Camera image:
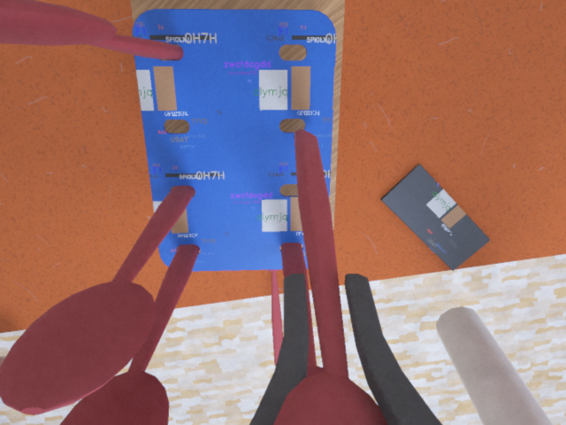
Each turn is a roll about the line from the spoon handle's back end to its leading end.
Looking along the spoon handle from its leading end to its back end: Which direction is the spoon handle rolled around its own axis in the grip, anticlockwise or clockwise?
anticlockwise

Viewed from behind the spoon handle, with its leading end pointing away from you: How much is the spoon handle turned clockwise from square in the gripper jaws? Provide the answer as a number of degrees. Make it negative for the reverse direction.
26

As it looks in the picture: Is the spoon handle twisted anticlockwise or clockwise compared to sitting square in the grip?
clockwise
